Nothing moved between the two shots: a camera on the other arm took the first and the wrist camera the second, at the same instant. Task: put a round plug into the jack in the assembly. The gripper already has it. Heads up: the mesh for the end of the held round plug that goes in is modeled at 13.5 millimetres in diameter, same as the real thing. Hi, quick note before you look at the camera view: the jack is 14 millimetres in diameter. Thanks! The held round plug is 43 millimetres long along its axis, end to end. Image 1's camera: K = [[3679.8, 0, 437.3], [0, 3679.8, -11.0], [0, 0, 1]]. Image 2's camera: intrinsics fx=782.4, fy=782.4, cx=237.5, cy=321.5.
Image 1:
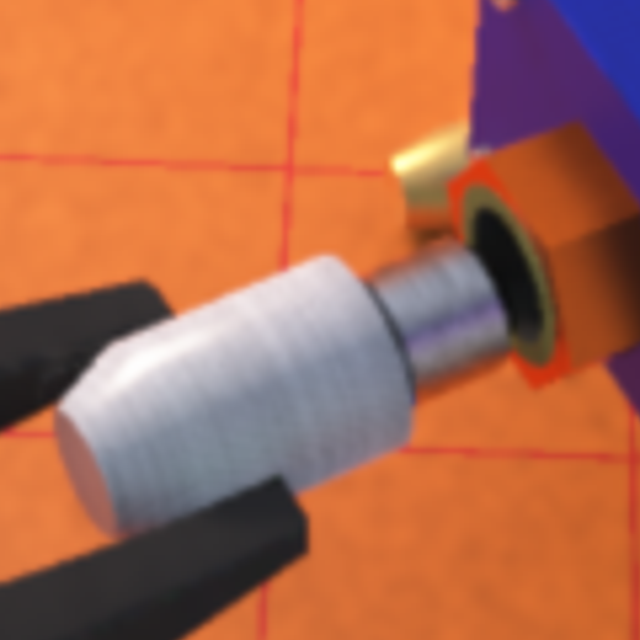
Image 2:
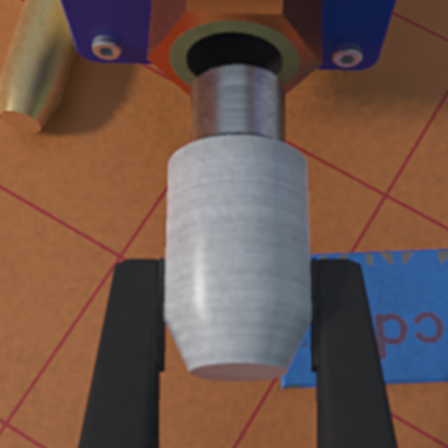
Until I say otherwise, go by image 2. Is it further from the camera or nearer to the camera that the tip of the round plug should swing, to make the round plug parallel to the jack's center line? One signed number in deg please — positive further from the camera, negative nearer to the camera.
0

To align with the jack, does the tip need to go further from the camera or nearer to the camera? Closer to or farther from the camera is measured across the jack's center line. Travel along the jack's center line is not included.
nearer

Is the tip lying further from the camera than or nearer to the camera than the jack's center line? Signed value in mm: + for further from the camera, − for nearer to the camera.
1

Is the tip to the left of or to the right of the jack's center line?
right

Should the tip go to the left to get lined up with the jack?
yes
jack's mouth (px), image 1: (507, 275)
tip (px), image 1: (490, 295)
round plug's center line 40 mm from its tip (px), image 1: (111, 461)
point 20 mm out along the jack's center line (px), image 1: (319, 349)
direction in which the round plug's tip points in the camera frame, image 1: [0.86, -0.35, 0.36]
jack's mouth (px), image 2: (234, 61)
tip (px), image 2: (237, 79)
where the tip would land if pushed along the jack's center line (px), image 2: (238, 67)
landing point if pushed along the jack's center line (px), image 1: (510, 288)
